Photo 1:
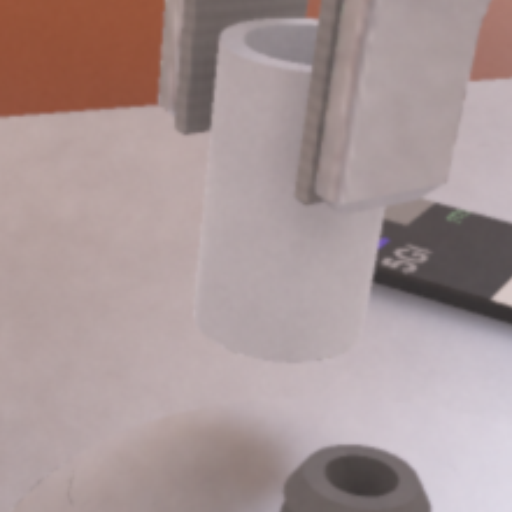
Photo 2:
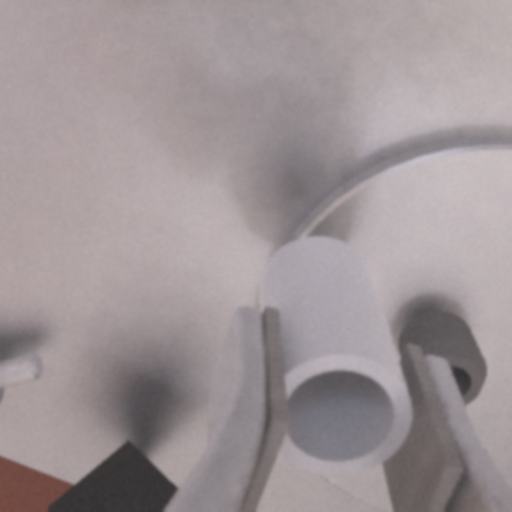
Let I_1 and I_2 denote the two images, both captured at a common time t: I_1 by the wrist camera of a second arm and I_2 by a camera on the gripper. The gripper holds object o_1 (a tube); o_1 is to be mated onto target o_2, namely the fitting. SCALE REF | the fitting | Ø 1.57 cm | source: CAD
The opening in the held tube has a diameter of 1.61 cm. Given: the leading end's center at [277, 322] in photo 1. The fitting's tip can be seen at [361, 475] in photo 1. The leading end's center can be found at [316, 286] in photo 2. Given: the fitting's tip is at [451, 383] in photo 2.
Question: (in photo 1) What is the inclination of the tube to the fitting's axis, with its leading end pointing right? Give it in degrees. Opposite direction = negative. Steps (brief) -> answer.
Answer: Leading end at [277, 322]
10 mm back along its center line: [287, 248]
If it were straight, that would be at [287, 248]
The difference has a component of 0.0 px left
At about 8.26 px/mm, that's 0.0 / 8.26 = 0.0 mm
Its back end leans asin(0.0 / 10) = 0° that way
Answer: 0
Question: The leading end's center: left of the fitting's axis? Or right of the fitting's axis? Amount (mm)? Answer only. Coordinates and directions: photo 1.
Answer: left, 12.3 mm
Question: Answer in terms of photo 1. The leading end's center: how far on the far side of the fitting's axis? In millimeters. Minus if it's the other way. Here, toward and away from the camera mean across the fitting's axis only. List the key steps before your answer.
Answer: Photo 1: leading end at [277, 322], fitting at [361, 475]
Photo 2: leading end at [316, 286], fitting at [451, 383]
Let g be the gap along the axis, d the offset away from photo 1's camera, and s the offset to the right in photo 1
s ≈ -12.3 mm
In photo 1 it looks 17.0 mm out along the axis: 0.84 g + 0.54 d + 0.03 s = 17.0
In photo 2 it looks -22.6 mm out along the axis: 0.65 g - 0.75 d - 0.11 s = -22.6
Solving: g = 0.1 mm, d = 32.0 mm
Answer: 32.0
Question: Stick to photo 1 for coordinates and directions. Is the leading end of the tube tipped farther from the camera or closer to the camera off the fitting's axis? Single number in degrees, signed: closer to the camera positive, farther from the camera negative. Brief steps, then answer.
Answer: If it were straight, the tube would be seen about 64° from end-on
It's seen about 64° from end-on
Its back end leans 64 - 64 = 0°
Answer: 0
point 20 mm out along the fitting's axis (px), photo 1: [395, 302]
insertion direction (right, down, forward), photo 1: [-0.05, 0.81, 0.59]
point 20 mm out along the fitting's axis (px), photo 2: [481, 462]
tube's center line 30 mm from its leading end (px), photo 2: [335, 397]
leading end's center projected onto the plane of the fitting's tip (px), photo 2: [316, 286]
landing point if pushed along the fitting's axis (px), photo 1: [277, 323]
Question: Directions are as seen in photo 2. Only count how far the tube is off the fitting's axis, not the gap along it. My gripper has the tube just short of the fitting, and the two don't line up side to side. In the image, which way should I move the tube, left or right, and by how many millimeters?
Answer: Right, 19.4 mm
